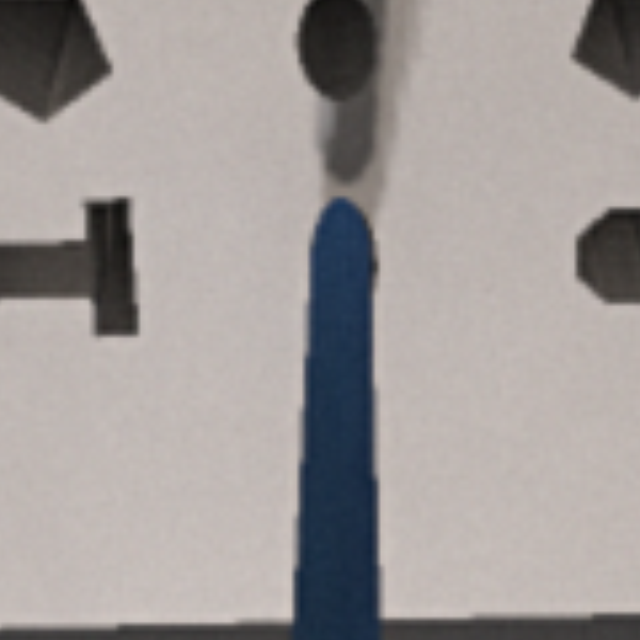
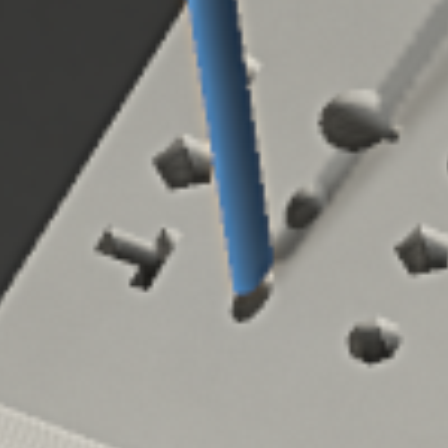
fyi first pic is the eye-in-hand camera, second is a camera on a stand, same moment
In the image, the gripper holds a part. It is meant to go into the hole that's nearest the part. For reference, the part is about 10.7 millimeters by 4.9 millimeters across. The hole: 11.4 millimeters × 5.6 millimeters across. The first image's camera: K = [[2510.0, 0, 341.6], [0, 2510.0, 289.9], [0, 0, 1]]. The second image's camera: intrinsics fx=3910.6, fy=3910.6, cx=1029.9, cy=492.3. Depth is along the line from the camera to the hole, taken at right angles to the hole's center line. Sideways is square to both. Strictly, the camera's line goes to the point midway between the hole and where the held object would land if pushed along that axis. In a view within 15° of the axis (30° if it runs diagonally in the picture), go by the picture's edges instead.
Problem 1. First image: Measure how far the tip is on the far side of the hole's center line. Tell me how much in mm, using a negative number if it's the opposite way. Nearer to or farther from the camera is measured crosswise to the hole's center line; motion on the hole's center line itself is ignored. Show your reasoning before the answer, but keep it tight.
The first image: tip at (340, 259), hole at (343, 263)
The second image: tip at (253, 274), hole at (252, 295)
Let g be the gap along the axis, d the offset away from the first image's camera, and s the offset to the right in the first image
s ≈ -0.2 mm
In the first image it looks -0.3 mm out along the axis: 0.46 g + 0.89 d = -0.3
In the second image it looks 3.3 mm out along the axis: 0.53 g - 0.58 d - 0.62 s = 3.3
Solving: g = 3.6 mm, d = -2.2 mm
=> -2.2

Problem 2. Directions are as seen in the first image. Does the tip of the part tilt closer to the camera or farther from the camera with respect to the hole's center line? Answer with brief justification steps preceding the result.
If it were straight, the part would be seen about 27° from end-on
It's seen about 17° from end-on
Its rear end leans 27 - 17 = 10° closer to the camera, so its tip points farther from the camera
=> farther
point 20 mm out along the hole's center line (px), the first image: (343, 385)
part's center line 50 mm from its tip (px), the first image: (338, 494)
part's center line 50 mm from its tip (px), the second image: (223, 75)
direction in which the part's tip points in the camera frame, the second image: [-0.06, 0.60, 0.80]
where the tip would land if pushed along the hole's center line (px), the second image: (257, 284)
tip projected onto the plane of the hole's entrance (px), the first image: (340, 239)

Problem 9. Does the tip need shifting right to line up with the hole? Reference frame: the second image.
no
